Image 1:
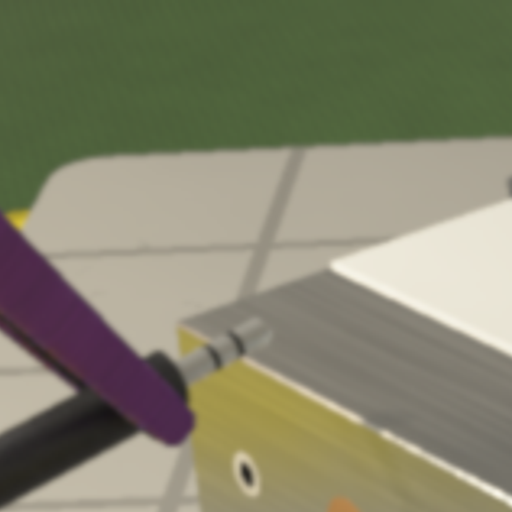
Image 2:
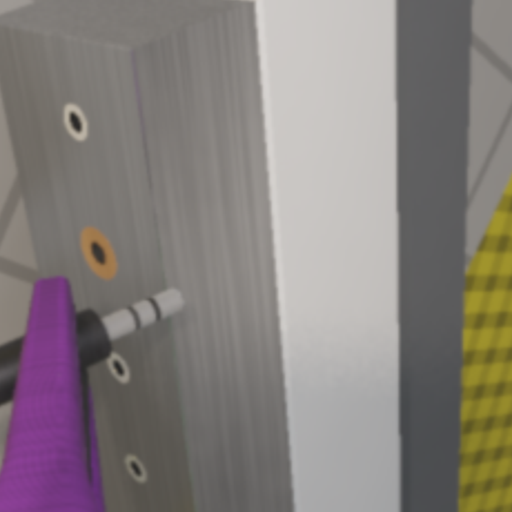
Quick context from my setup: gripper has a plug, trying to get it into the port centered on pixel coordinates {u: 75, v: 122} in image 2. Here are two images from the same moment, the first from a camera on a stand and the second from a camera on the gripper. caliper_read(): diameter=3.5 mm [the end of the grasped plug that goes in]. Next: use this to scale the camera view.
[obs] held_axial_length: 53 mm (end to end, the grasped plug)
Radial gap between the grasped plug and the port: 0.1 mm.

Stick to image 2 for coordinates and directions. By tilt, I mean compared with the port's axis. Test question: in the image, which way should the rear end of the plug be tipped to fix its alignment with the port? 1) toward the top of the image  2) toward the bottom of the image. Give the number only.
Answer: 2
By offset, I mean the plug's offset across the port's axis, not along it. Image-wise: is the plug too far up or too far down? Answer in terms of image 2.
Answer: Too far down
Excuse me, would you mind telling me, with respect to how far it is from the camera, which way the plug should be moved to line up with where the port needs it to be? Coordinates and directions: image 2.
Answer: Farther from the camera
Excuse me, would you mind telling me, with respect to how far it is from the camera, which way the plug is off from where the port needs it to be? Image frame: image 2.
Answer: Too near the camera
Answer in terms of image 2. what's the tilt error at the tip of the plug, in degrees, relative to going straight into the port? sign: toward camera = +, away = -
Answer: +7.8°
